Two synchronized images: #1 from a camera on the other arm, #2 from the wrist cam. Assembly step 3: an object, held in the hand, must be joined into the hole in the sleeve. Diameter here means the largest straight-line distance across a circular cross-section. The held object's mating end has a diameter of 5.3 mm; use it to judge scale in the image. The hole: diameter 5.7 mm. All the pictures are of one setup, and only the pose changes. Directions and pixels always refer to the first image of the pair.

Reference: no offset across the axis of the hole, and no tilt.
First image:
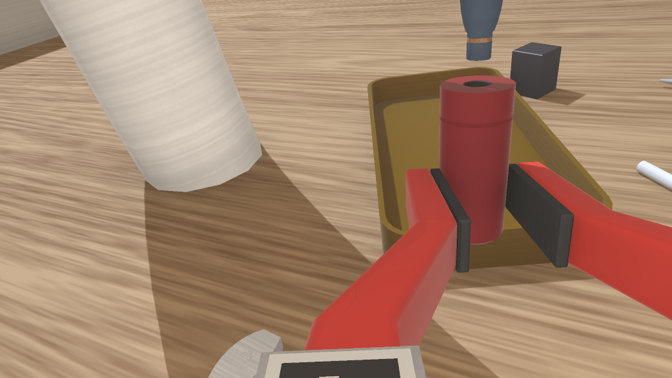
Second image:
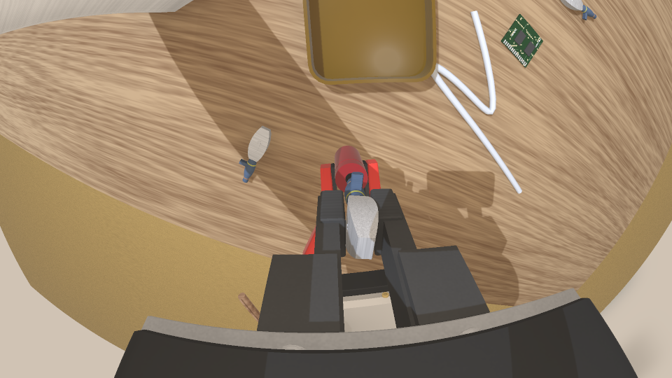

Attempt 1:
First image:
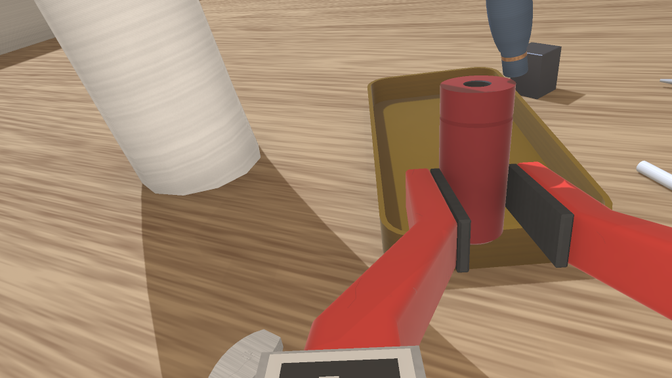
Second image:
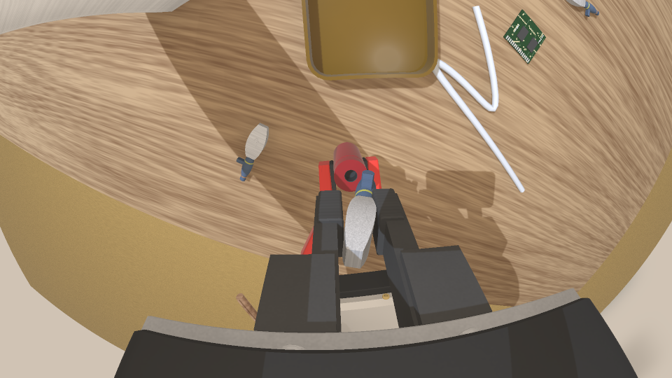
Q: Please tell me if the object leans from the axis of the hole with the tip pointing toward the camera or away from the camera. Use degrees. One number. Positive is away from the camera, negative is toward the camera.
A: 11

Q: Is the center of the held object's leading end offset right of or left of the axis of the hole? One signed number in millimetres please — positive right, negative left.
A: 8.0
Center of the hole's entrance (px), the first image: (477, 83)
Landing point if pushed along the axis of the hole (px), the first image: (514, 80)
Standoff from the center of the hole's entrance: 1.9 mm

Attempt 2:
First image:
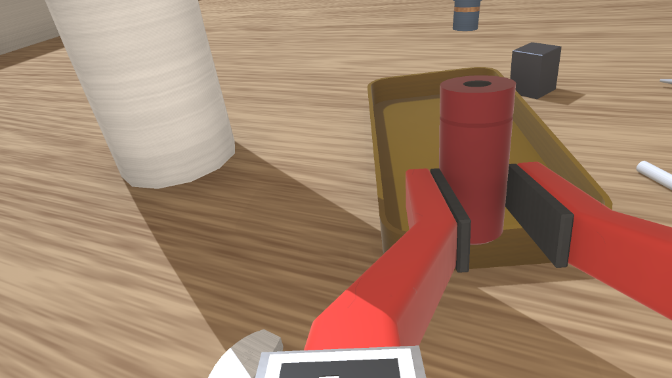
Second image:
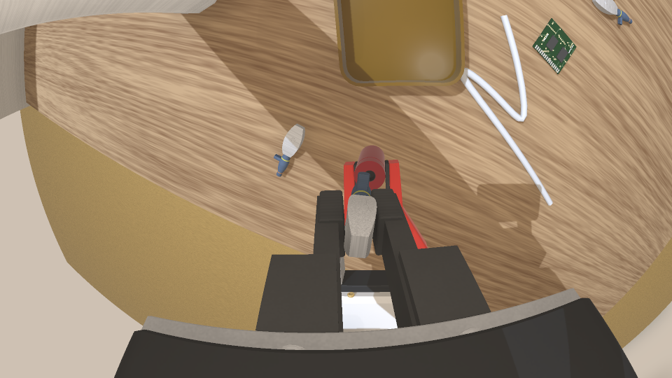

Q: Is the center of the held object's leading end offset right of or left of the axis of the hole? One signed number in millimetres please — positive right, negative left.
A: -3.1
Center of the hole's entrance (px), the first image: (477, 83)
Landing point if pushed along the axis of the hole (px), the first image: (462, 84)
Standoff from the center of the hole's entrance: 11.9 mm

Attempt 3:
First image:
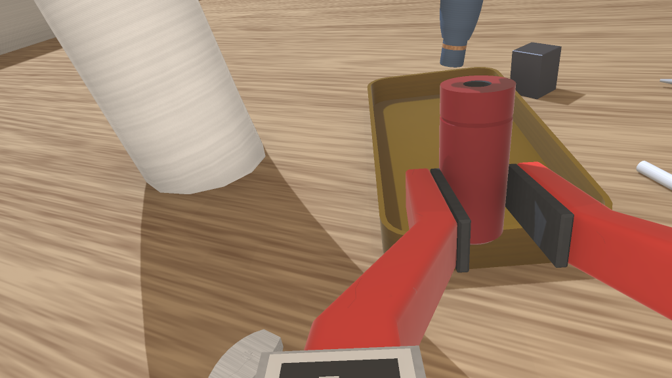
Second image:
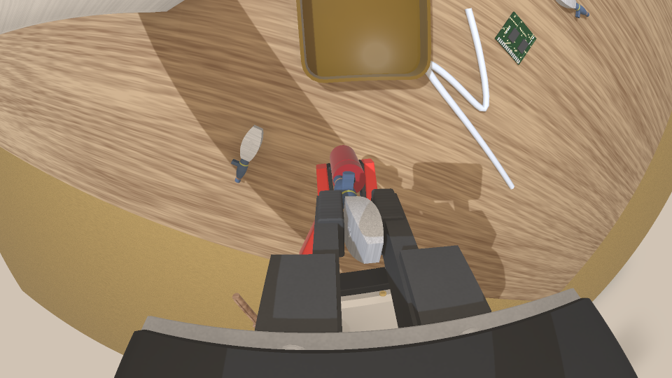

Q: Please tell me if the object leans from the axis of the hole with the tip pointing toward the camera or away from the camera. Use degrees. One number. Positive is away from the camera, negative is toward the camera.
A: 2

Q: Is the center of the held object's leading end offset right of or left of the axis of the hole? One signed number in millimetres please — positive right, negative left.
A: -5.8
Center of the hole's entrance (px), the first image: (477, 83)
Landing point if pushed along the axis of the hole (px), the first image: (450, 83)
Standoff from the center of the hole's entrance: 4.3 mm

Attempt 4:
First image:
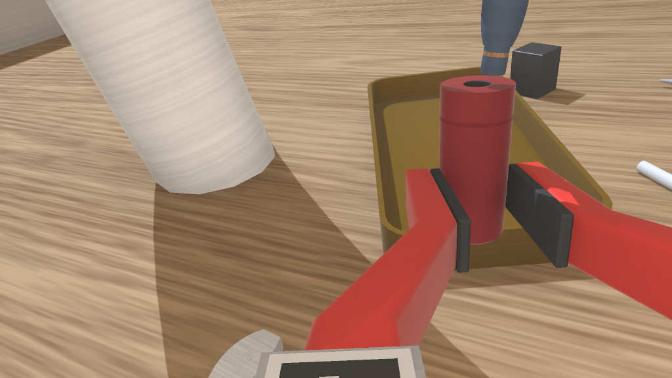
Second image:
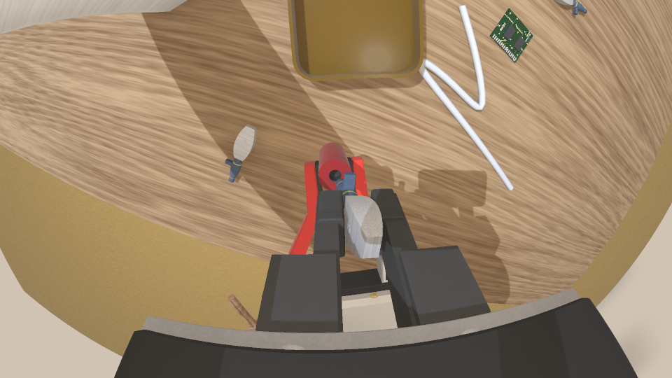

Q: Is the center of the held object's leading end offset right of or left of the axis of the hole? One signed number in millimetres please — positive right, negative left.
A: 3.1
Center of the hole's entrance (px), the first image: (477, 83)
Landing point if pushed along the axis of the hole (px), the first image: (491, 86)
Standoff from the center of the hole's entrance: 2.8 mm

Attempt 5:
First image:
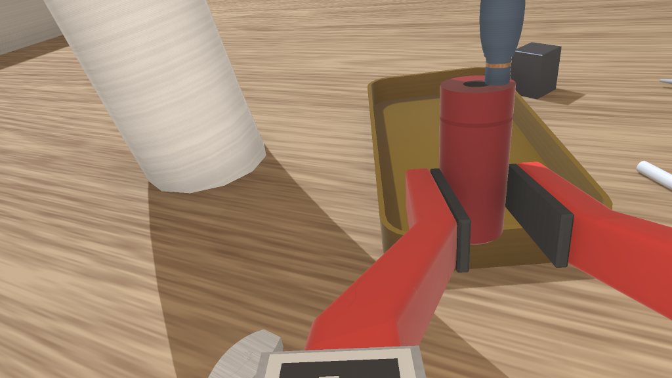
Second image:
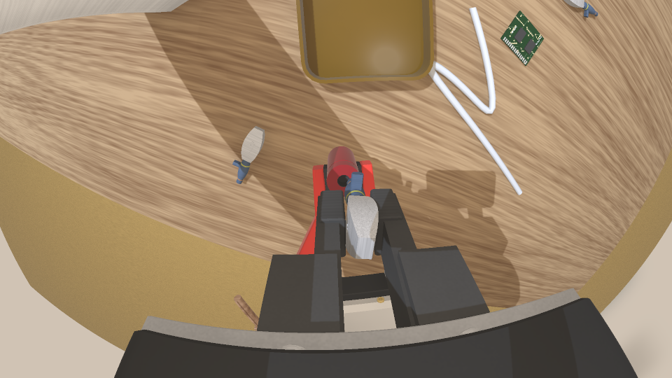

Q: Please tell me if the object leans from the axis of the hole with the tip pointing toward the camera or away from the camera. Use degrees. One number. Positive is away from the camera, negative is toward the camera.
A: 0

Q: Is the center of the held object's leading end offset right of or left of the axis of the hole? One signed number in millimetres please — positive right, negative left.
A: 4.2
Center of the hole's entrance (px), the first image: (477, 83)
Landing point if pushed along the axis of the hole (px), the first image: (496, 83)
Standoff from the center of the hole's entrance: 0.2 mm
